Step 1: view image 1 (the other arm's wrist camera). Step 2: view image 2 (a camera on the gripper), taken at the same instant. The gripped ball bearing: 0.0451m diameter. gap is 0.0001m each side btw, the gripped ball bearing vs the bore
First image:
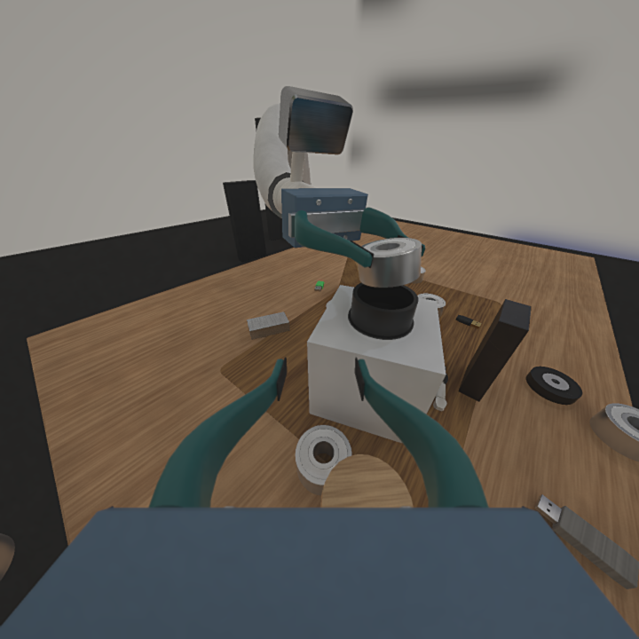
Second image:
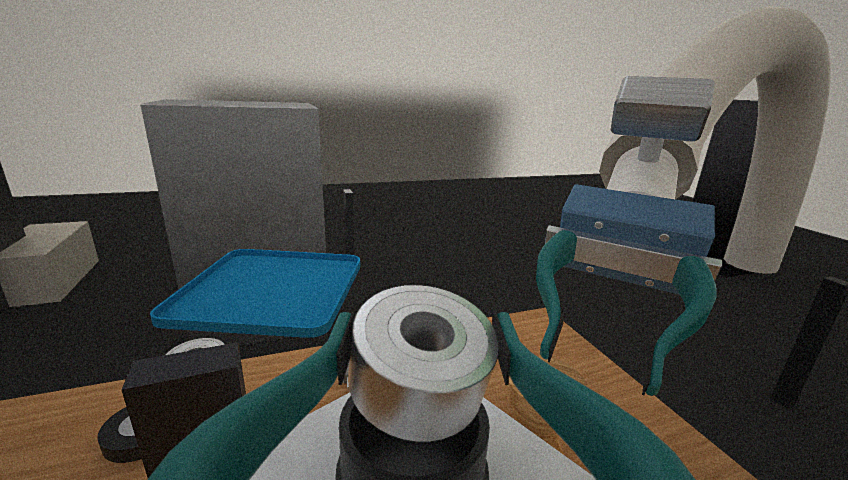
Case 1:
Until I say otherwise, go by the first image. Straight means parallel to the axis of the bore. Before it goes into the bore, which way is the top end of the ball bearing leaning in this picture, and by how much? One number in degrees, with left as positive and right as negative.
12°

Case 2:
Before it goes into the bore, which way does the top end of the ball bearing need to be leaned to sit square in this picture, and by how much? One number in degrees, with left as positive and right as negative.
-12°
